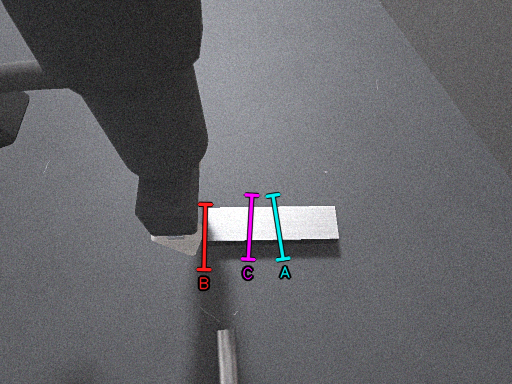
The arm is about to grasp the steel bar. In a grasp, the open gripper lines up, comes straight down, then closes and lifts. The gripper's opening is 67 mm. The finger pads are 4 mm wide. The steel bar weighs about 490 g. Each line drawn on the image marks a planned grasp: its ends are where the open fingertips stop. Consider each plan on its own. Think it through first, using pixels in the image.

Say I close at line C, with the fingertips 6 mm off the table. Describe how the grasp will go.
Open fingertips: [248, 259] and [251, 195]
Way in: clear.
The fingers overlap it by 9 mm from their tips.
Width at the pads: 33 mm
Once gripped, the pads press on it head-on.
Weight: about 490 g
Center of mass: [271, 225], 21 mm horizontally from the middle of where it's gripped
The pads can hold that.
Answer: It's held firmly, and lifts cleanly.

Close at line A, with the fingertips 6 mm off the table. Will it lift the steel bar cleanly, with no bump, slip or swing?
Open fingertips: [272, 195] and [283, 259]
Way in: clear.
The fingers overlap it by 9 mm from their tips.
Width at the pads: 33 mm
Once gripped, the pads press on it about 5° from head-on.
Weight: about 490 g
Center of mass: [271, 225], 6 mm horizontally from the middle of where it's gripped
The pads can hold that.
Answer: Yes
